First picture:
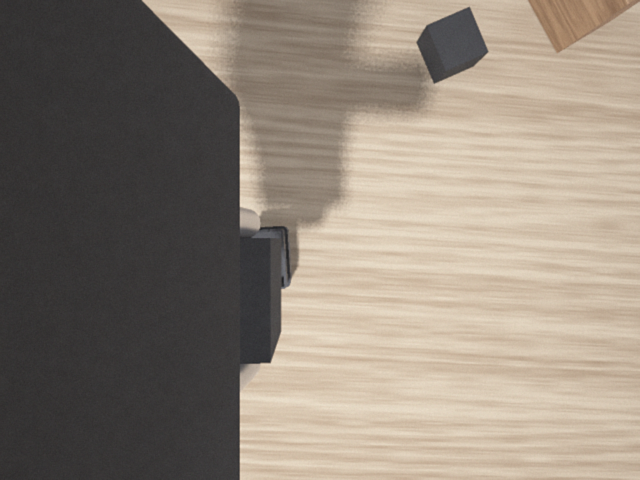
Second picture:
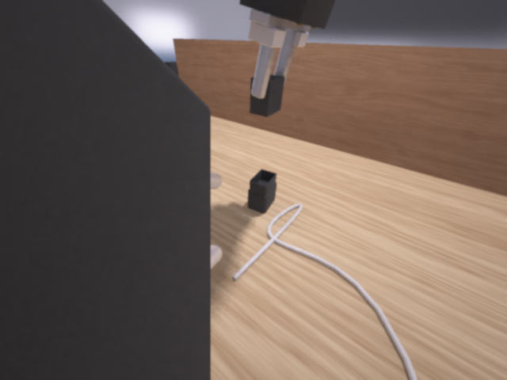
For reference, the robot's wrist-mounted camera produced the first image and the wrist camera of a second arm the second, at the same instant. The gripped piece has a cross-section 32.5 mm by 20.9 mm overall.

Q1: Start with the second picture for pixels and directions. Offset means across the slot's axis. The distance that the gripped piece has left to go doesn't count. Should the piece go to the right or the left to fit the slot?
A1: It should go to the right.
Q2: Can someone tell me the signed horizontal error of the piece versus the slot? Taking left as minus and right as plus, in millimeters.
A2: -3.3 mm
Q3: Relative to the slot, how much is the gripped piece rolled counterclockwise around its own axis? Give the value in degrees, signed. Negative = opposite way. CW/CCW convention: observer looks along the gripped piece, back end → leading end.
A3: -3.7
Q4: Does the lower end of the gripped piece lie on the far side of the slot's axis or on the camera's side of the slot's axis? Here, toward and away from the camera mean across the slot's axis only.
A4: far side
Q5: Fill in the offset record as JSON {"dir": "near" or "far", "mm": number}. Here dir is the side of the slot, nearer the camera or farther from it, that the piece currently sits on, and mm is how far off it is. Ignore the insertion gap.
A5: {"dir": "far", "mm": 3.6}
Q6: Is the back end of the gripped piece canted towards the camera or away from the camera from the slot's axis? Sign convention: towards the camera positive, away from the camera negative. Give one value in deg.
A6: +2.1
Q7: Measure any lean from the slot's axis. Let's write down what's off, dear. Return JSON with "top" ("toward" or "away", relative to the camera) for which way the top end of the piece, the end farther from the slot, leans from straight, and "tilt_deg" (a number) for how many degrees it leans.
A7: {"top": "toward", "tilt_deg": 2.1}
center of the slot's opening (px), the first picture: [264, 260]
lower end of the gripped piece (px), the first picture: [252, 284]
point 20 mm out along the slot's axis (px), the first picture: [260, 263]
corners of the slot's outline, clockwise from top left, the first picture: [243, 233], [280, 230], [284, 286], [247, 289]
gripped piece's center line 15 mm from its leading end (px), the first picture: [243, 290]
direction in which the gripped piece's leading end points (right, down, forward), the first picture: [-0.02, 0.00, 1.00]
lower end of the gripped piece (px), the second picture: [265, 111]
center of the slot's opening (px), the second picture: [263, 177]
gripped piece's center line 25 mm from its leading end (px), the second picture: [267, 86]
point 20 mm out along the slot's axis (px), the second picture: [264, 163]
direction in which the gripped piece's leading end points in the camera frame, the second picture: [-0.05, 0.78, 0.62]
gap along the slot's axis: 83.1 mm
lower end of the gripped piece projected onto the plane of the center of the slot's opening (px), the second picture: [261, 175]
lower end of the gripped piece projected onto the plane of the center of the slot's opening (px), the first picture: [272, 262]
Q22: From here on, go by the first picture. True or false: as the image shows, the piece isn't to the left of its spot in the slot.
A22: True
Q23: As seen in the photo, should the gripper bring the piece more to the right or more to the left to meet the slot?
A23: It should bring it more to the left.
